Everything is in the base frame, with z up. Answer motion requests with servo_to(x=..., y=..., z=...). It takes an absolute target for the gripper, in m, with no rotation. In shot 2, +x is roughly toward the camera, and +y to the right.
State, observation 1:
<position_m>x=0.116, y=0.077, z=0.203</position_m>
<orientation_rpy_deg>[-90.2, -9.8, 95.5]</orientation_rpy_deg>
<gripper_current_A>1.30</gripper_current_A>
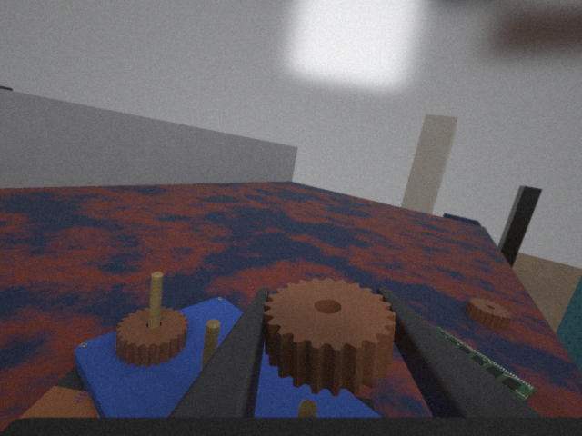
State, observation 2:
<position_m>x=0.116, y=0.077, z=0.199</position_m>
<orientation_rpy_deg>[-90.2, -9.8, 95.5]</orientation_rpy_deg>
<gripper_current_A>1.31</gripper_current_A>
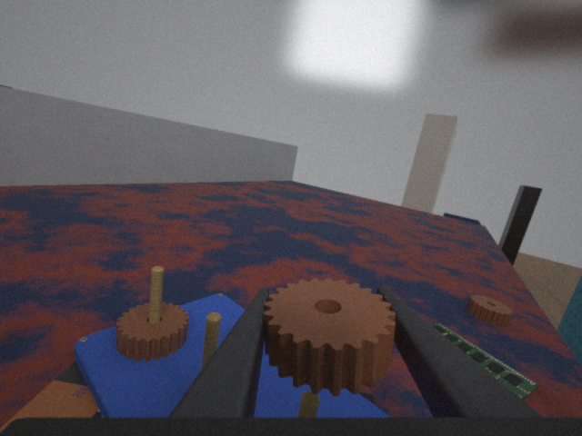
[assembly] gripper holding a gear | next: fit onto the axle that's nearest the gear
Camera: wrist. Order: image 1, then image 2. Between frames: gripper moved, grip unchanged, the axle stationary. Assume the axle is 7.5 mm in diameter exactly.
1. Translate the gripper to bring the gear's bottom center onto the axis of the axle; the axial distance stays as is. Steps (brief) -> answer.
Now at x=0.116, y=0.077, z=0.199
Move by x=0.000, y=-0.001, z=0.000
x: 0.116 + 0.000 = 0.116
y: 0.077 - 0.001 = 0.076
z: 0.199 + 0.000 = 0.199
=> servo_to(x=0.116, y=0.076, z=0.199)

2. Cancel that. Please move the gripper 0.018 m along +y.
servo_to(x=0.116, y=0.095, z=0.199)

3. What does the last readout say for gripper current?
1.31 A

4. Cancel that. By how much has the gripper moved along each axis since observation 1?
x=0.000, y=0.000, z=-0.004
